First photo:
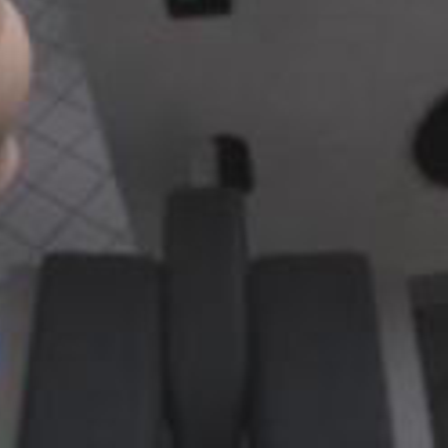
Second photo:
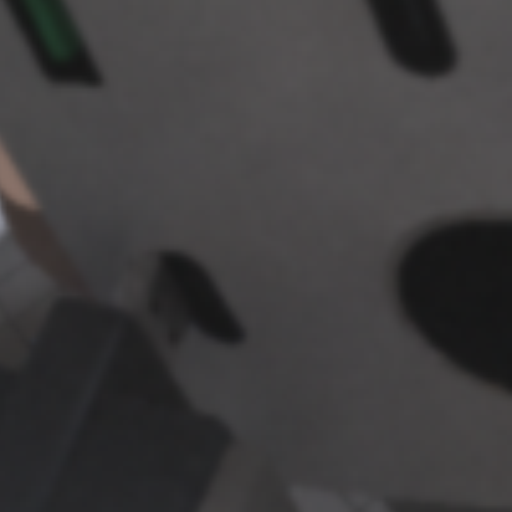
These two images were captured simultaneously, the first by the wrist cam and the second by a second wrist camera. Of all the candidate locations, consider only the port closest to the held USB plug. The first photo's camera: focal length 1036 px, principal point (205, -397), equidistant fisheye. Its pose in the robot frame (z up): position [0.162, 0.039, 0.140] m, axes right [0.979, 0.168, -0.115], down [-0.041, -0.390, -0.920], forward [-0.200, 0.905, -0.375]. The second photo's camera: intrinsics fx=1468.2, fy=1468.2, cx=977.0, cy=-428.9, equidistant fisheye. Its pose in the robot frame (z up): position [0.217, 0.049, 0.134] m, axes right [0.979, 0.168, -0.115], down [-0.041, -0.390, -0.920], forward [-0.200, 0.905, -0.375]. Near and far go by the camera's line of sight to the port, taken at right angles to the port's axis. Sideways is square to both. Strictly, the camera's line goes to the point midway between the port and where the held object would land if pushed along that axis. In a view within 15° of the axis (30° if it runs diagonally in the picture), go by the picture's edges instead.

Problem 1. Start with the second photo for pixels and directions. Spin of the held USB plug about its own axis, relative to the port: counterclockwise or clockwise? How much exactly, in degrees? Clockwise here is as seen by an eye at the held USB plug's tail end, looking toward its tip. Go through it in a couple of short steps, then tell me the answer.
Across its tip, its midline runs from (150, 280) to (180, 286)
Matched to the port, that would run from (151, 281) to (179, 284)
So it's rolled about 7° clockwise
Answer: clockwise, 7 deg
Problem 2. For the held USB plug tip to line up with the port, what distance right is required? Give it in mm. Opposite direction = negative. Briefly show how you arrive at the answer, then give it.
Tip at (165, 283), port at (200, 298)
Gap along the axis ≈ 0.4 mm
Pushed straight in, it lands at (167, 279)
Its miss has a component of 38.7 px left
Scale that way ≈ 14.21 px/mm
Offset = 38.7 / 14.21 = 2.7 mm
Answer: 2.7
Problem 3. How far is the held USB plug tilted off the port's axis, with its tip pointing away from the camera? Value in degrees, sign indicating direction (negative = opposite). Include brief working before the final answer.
If it were straight, the held USB plug would be seen about 58° from end-on
It's seen about 61° from end-on
Its tail end leans 61 - 58 = 3° away from the camera, so its tip points towards the camera
Answer: -3
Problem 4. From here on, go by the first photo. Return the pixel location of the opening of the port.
(227, 167)
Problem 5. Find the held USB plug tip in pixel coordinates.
(203, 160)
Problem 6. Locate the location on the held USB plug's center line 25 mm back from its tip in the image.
(206, 417)
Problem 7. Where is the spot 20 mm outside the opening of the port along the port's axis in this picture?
(232, 358)
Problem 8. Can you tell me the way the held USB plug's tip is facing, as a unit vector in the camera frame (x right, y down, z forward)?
[-0.01, -0.44, 0.90]
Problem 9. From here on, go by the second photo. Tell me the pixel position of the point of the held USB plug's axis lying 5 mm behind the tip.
(140, 337)
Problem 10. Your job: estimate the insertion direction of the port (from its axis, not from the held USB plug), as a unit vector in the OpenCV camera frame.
[0.00, -0.38, 0.93]
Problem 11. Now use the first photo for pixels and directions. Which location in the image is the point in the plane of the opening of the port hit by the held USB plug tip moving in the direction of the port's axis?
(203, 157)
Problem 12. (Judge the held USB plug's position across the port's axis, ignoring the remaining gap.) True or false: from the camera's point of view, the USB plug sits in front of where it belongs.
True
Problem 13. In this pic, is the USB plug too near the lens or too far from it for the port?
Too near
